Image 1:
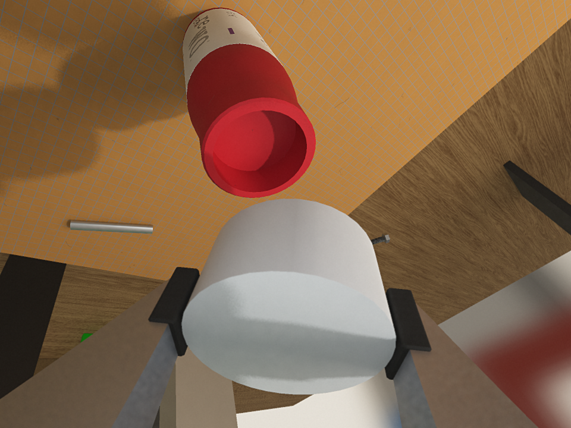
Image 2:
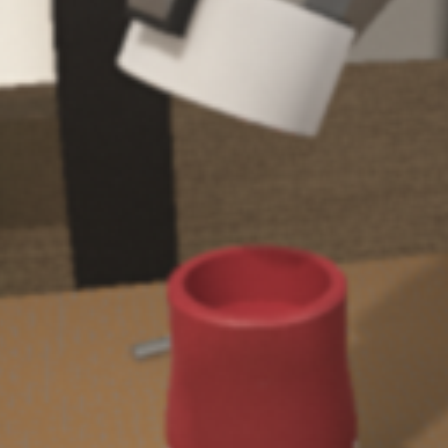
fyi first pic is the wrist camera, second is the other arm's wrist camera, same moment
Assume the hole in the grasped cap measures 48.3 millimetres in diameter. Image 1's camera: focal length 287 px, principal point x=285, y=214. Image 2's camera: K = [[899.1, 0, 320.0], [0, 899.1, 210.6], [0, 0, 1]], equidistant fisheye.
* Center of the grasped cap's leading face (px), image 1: x=292, y=266
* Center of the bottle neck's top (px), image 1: x=261, y=155
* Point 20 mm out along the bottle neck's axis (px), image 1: x=273, y=187
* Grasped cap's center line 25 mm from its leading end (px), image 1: x=286, y=337
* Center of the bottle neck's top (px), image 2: x=257, y=279
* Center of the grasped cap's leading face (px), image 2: x=217, y=97
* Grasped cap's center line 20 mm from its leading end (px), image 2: x=246, y=21
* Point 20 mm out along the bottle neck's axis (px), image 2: x=255, y=206
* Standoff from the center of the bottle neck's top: 46.0 mm
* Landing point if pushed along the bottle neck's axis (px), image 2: x=223, y=268
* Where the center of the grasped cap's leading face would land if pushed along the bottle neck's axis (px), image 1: x=262, y=178
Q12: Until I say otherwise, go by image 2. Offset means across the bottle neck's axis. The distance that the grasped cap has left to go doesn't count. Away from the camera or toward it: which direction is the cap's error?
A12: Away from the camera.
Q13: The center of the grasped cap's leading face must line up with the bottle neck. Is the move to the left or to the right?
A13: Right
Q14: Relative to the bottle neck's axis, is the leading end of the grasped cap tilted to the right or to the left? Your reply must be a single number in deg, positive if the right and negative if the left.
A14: -21.5
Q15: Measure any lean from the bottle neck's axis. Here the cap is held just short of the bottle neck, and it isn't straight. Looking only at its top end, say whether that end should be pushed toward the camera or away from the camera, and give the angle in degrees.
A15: Toward the camera, 8.5°
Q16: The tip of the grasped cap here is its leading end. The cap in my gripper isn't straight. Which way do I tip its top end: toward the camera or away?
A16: Toward the camera.
